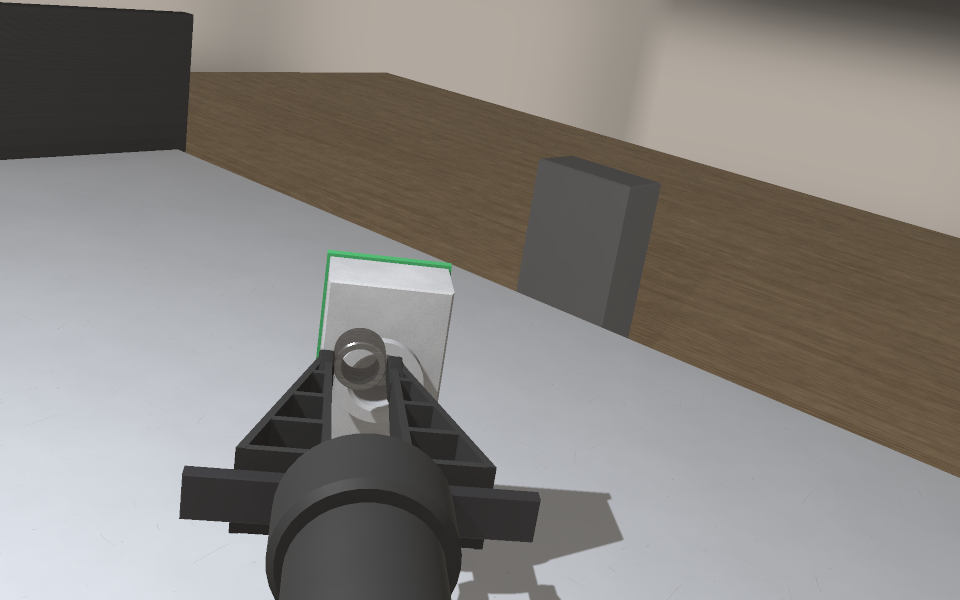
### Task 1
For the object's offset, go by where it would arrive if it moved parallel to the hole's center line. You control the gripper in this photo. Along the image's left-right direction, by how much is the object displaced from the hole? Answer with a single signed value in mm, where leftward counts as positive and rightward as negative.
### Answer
+8.0 mm
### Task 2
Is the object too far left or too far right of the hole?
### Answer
left
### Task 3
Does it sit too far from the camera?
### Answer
No.
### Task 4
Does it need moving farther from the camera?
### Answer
Yes.
